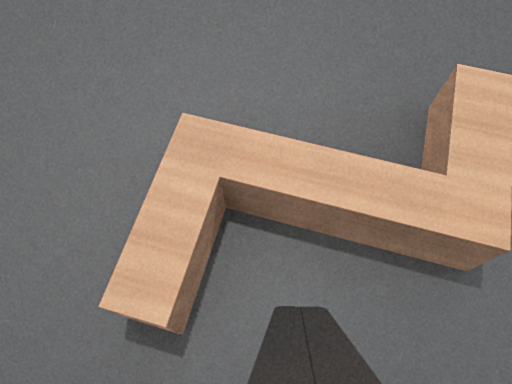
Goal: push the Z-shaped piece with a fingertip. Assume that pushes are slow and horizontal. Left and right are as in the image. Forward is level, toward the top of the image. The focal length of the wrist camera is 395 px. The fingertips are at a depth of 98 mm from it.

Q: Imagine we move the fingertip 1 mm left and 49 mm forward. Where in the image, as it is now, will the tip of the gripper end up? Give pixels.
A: (289, 145)

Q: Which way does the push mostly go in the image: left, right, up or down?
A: up

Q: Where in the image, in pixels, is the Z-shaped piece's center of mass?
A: (326, 193)

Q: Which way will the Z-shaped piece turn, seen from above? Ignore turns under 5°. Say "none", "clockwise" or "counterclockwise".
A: clockwise
